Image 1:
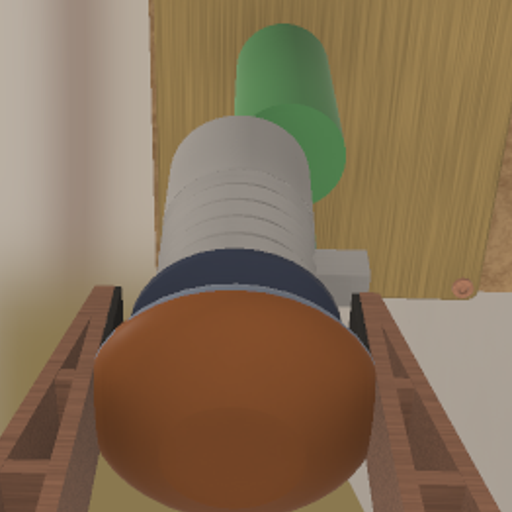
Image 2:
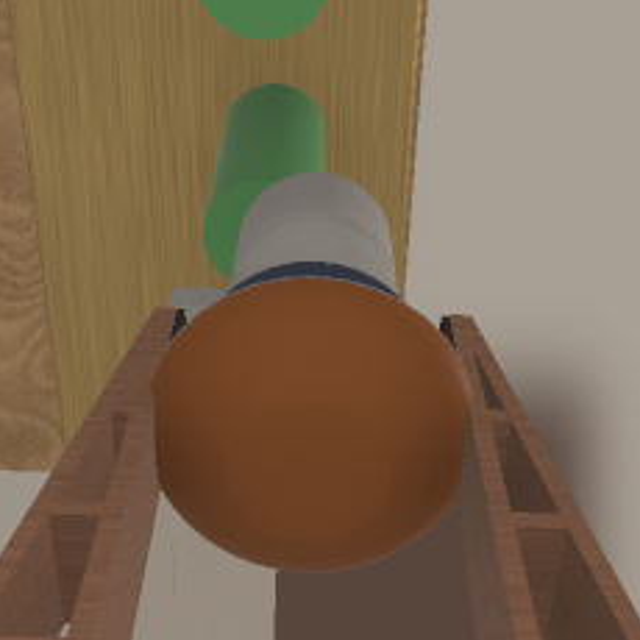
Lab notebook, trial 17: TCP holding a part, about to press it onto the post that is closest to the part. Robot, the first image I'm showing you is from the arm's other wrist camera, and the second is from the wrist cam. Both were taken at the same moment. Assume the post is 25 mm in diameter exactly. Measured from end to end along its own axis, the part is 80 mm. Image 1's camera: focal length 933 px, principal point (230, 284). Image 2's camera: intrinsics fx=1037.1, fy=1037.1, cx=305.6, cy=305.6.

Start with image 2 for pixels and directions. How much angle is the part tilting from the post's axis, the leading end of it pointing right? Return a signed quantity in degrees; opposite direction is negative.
0
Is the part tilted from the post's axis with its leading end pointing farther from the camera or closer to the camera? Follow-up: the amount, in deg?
farther, 5°
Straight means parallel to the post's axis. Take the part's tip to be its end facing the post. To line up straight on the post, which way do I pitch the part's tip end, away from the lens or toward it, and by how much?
Toward the lens, 5°
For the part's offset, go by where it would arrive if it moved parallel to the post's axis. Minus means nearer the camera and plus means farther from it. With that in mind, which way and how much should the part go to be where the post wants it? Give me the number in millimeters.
+2 mm
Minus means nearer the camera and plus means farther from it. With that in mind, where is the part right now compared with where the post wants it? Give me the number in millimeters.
-2 mm
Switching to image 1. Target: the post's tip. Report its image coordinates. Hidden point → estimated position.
(288, 158)
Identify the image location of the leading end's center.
(239, 177)
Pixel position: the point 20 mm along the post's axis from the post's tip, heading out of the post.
(291, 199)
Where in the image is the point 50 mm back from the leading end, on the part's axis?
(235, 328)
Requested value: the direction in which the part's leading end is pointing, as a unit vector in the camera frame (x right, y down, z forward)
[0.02, -0.61, 0.80]
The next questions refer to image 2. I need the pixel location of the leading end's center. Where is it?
(314, 243)
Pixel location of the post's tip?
(263, 236)
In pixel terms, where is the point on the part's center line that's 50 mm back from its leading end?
(311, 364)
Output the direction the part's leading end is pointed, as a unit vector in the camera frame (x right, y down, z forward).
[0.02, -0.43, 0.90]
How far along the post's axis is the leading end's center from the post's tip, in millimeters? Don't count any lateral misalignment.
7 mm
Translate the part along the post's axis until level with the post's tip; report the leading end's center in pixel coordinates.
(315, 228)
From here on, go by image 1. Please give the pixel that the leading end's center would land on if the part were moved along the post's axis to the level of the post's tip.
(240, 165)
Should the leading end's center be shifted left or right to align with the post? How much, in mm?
right, 11 mm
